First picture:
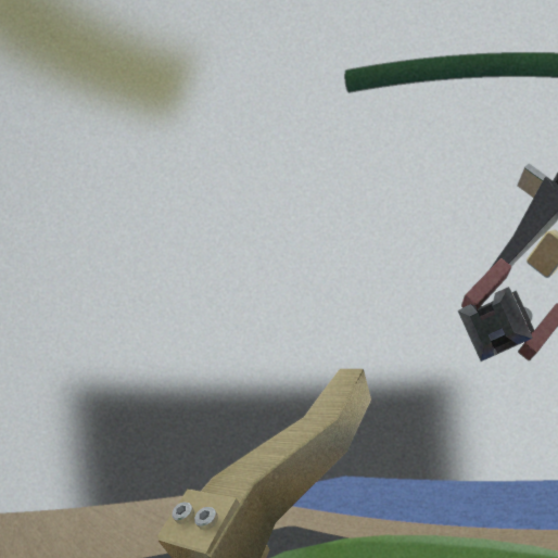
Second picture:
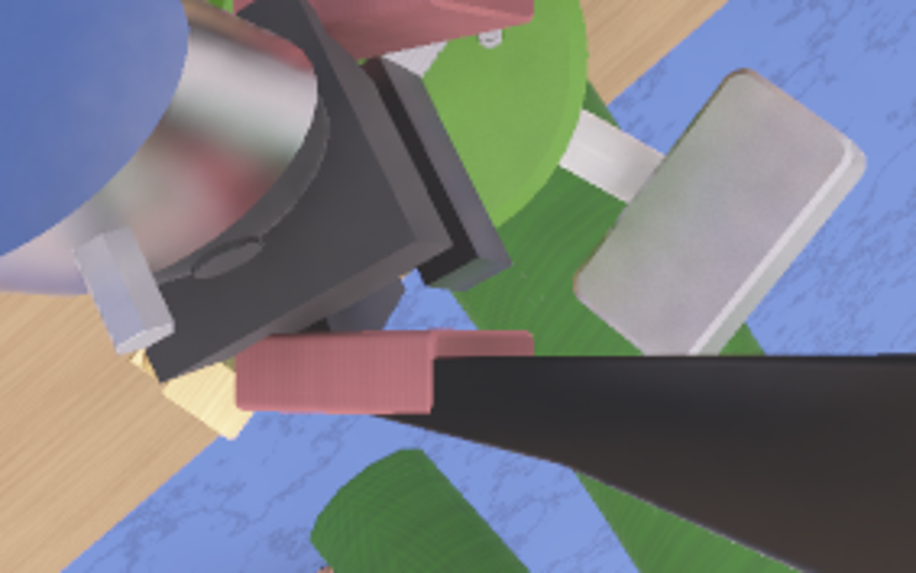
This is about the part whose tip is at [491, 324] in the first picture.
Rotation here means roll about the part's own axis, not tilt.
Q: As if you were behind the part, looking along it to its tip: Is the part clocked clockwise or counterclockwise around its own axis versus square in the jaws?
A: counterclockwise

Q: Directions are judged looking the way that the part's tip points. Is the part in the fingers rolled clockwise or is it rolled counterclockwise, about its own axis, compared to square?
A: counterclockwise

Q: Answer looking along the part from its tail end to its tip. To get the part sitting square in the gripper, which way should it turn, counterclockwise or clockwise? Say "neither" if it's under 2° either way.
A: clockwise
